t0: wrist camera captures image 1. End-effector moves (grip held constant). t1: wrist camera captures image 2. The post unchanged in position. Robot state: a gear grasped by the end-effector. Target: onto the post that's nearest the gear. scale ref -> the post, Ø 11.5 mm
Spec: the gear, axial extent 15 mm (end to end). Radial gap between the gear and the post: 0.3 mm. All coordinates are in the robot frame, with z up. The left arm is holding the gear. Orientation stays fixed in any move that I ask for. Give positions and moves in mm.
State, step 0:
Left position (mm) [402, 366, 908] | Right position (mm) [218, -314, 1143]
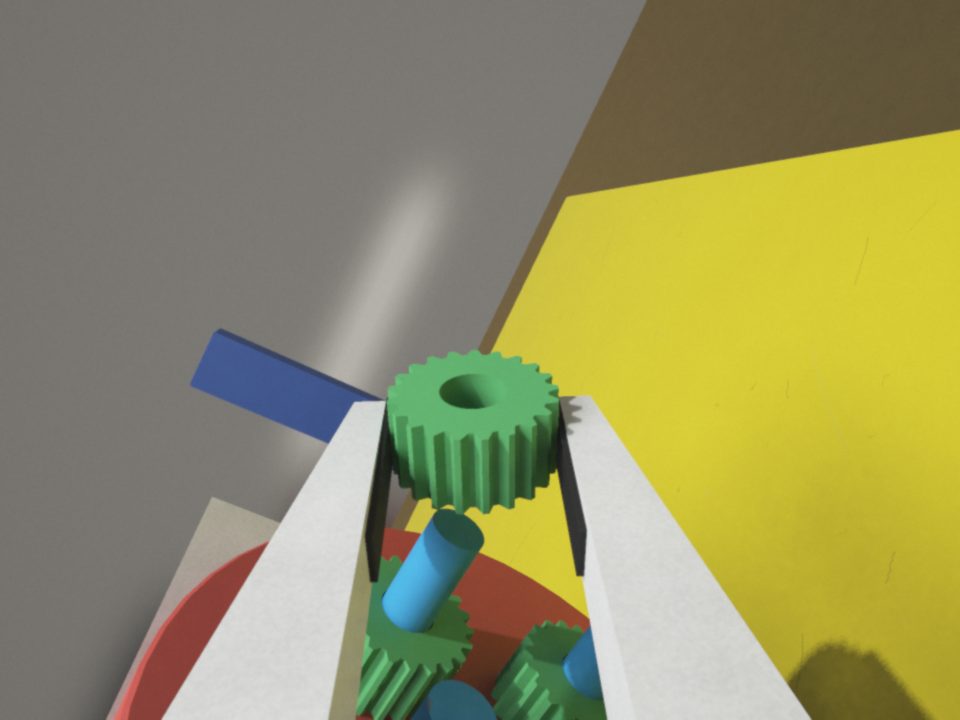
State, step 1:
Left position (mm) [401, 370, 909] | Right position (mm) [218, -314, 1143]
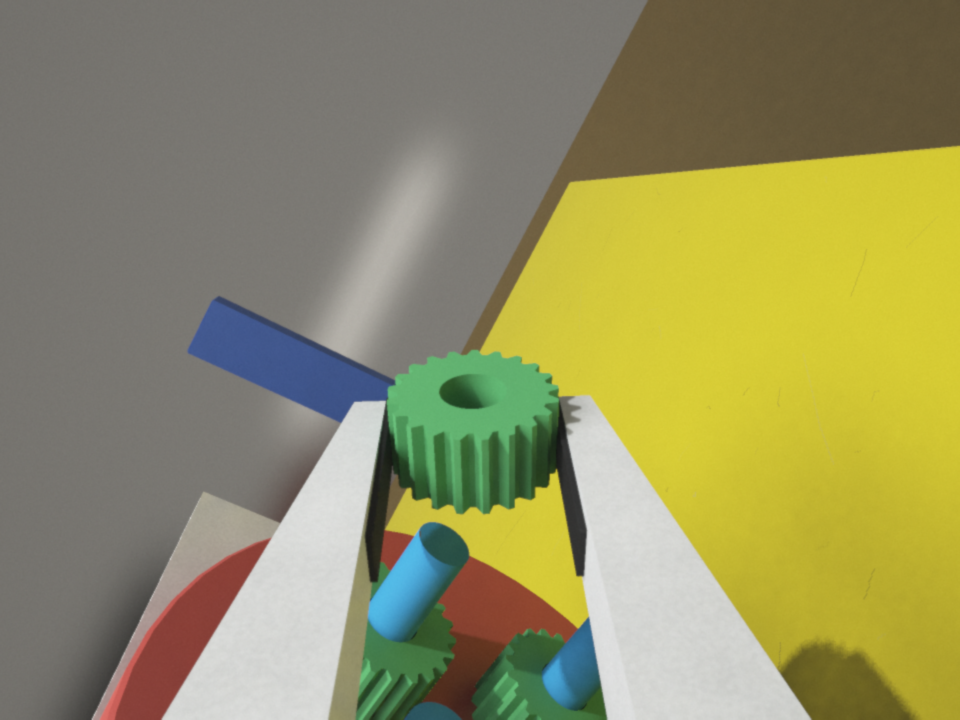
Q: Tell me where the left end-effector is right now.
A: [401, 370, 909]
